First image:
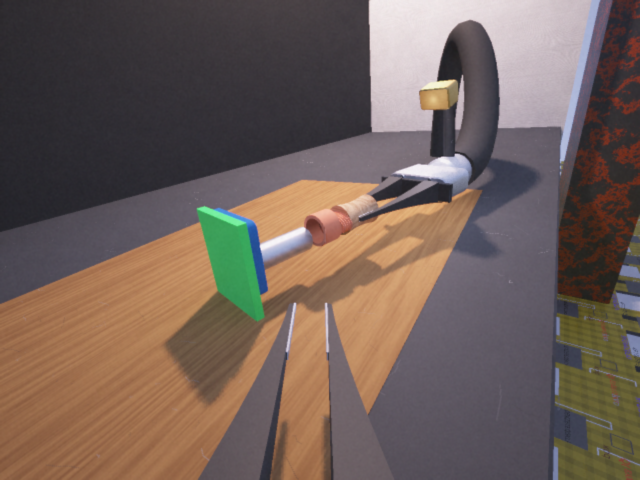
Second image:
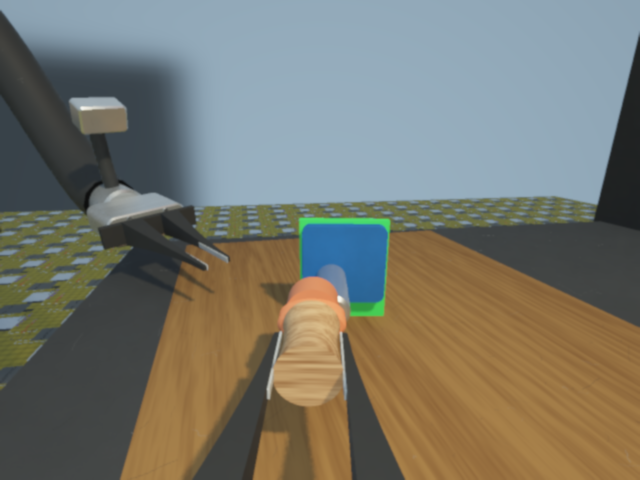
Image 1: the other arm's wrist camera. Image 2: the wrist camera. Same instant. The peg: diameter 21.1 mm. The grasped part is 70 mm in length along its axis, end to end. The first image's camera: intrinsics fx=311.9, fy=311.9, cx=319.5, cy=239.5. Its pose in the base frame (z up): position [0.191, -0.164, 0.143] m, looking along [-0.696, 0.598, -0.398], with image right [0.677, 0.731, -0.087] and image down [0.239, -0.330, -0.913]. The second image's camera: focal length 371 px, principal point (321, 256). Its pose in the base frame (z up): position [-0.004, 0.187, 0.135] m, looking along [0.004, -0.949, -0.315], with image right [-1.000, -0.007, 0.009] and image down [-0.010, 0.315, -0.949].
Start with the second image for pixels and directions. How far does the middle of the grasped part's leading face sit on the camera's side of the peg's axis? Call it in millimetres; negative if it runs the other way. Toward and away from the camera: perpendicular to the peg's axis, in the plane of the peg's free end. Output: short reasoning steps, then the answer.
The second image: leading end at (313, 299), peg at (332, 313)
The first image: leading end at (314, 231), peg at (306, 237)
Let g be the gap along the axis, d the offset away from the second image's camera, and s the offset to the right in the second image
s ≈ -11.1 mm
In the second image it looks -8.2 mm out along the axis: 0.46 g + 0.89 d + 0.05 s = -8.2
In the first image it looks 8.5 mm out along the axis: 0.82 g - 0.27 d - 0.5 s = 8.5
Solving: g = 0.7 mm, d = -8.9 mm
Answer: 8.9

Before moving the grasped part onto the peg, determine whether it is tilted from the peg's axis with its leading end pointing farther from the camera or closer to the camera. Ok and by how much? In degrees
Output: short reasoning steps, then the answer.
Leading end at (313, 299)
50 mm back along its center line: (310, 348)
If it were straight, that would be at (310, 348)
The difference has a component of 0.0 px farther from the camera
At about 1.97 px/mm, that's 0.0 / 1.97 = 0.0 mm
Its tail end leans asin(0.0 / 50) = 0° that way
Answer: 0°

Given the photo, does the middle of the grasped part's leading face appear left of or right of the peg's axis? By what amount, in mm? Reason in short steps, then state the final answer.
Leading end at (313, 299), peg at (332, 313)
Gap along the axis ≈ 0.7 mm
Pushed straight on, it lands at (313, 299)
Its miss has a component of 19.3 px left
Scale that way ≈ 1.73 px/mm
Offset = 19.3 / 1.73 = 11.2 mm
Answer: left, 11.2 mm

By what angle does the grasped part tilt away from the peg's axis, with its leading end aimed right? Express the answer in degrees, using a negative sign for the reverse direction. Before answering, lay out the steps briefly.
Leading end at (313, 299)
50 mm back along its center line: (310, 348)
If it were straight, that would be at (310, 348)
The difference has a component of 0.0 px right
At about 2.26 px/mm, that's 0.0 / 2.26 = 0.0 mm
Its tail end leans asin(0.0 / 50) = 0° that way
Answer: 0

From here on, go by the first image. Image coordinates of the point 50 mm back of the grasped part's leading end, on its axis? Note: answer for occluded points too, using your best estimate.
(353, 214)

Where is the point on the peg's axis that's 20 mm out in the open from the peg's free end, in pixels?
(322, 230)

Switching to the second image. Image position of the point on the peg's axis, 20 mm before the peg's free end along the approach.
(333, 331)

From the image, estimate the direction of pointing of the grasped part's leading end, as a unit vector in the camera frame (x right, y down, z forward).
[0.01, -0.32, 0.95]

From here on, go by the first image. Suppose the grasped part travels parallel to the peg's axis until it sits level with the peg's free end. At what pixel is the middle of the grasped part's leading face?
(313, 231)
